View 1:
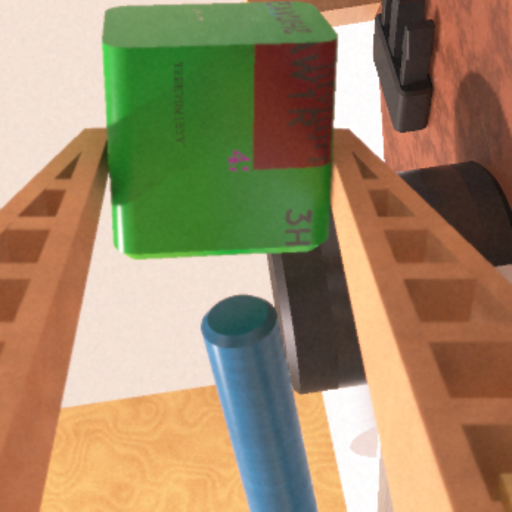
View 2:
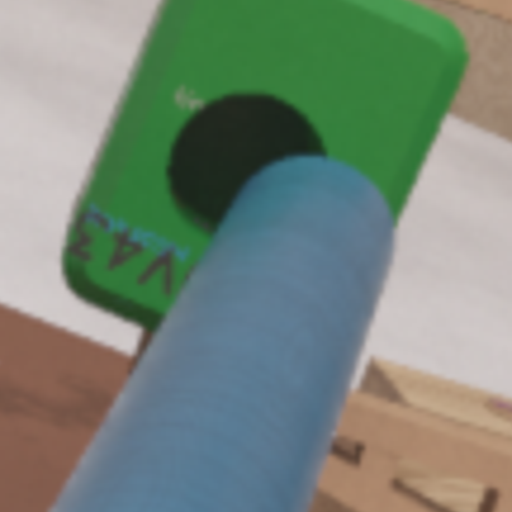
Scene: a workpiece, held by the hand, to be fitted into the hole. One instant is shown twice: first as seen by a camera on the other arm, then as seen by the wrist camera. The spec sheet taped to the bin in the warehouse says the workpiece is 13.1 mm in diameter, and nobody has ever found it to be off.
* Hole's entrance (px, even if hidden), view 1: (224, 222)
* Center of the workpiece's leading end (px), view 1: (237, 314)
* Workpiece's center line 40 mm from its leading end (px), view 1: (275, 474)
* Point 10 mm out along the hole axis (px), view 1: (224, 274)
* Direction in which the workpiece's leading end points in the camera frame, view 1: [-0.19, -0.85, -0.49]
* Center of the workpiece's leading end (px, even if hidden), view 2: (312, 236)
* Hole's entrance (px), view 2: (247, 173)
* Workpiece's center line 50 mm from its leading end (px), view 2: (222, 433)
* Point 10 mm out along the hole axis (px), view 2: (253, 183)
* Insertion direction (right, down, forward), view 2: [-0.03, -0.22, 0.97]
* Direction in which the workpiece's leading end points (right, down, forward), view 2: [0.14, -0.36, 0.92]
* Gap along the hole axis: 14.7 mm
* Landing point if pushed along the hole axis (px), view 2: (300, 218)
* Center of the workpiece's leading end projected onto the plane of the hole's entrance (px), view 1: (237, 237)
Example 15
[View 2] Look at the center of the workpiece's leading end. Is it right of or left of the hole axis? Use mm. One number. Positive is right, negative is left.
4.4
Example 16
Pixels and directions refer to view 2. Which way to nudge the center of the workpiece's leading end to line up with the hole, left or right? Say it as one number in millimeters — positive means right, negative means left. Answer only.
-4.4
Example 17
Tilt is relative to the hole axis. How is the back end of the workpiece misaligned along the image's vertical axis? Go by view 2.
Tilted down
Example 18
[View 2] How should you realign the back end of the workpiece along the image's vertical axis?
Tilt it up
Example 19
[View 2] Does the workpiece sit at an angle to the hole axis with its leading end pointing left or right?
Right
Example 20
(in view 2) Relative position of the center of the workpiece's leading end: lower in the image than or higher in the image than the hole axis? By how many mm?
Lower, 3.7 mm
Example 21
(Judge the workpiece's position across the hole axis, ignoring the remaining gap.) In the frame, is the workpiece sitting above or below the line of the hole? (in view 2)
Below
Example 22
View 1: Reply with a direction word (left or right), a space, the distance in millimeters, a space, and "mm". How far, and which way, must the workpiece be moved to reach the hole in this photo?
left 2.2 mm
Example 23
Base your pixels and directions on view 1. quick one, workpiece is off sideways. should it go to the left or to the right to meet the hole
to the left
